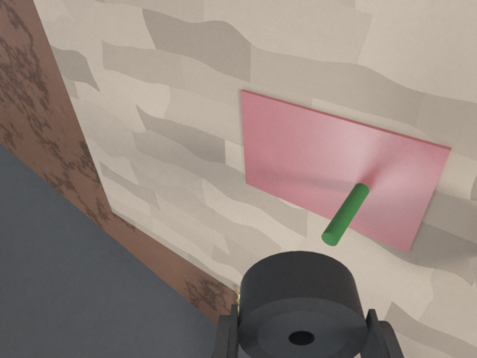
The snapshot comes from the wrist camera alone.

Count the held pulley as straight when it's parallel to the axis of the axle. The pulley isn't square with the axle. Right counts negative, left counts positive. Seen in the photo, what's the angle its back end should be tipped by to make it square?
30°

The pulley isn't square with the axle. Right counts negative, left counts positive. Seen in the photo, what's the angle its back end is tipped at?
-30°

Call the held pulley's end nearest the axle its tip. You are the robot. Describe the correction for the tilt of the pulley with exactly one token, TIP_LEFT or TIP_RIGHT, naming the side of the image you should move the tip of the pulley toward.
TIP_RIGHT

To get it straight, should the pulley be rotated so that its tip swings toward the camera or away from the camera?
Toward the camera
